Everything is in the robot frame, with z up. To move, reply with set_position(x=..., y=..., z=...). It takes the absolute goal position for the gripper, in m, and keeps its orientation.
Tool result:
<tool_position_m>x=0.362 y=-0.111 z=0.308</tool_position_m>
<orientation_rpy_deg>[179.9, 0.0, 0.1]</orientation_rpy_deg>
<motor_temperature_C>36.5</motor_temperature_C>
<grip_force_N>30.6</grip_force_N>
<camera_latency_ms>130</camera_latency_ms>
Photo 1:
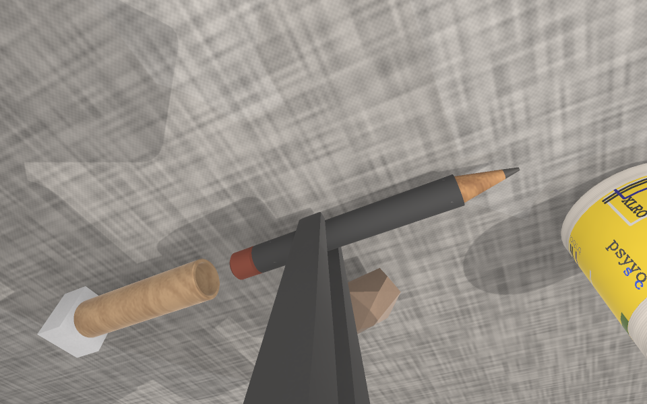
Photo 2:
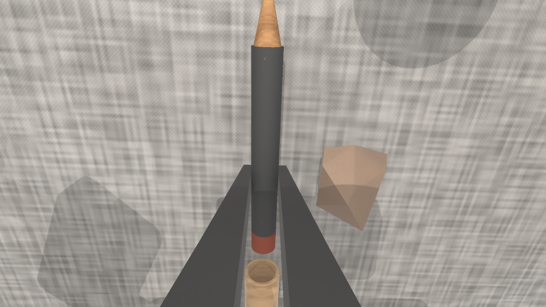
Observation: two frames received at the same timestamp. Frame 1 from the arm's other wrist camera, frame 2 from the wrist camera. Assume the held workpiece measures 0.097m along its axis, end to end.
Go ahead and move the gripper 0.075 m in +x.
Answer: set_position(x=0.437, y=-0.111, z=0.308)
